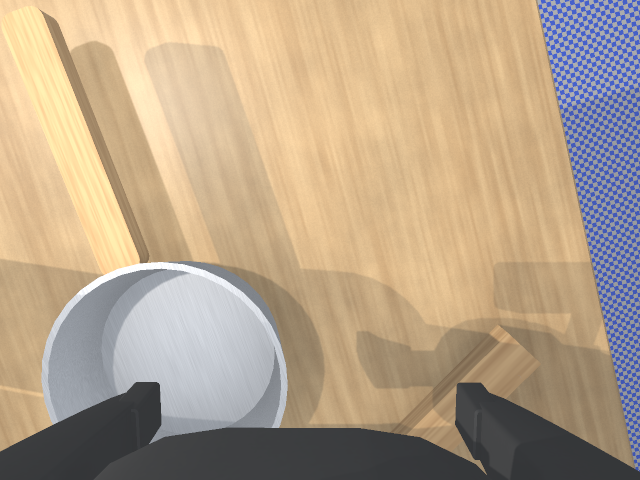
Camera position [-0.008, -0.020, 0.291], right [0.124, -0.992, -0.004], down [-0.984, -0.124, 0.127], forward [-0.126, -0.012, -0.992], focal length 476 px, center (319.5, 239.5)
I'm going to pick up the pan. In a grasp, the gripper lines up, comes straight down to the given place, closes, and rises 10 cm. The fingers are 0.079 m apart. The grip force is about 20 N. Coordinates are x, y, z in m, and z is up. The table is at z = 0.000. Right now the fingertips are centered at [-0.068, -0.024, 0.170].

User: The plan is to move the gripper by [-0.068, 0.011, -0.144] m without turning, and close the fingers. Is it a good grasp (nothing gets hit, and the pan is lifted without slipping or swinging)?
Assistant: No

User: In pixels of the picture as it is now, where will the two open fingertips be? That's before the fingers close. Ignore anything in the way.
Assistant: [215, 395] and [350, 395]

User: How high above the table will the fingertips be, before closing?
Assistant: 0.026 m

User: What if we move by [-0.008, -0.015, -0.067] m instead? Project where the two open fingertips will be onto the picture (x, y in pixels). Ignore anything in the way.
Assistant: [250, 350] and [442, 350]

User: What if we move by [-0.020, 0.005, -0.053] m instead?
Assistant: [190, 386] and [396, 387]
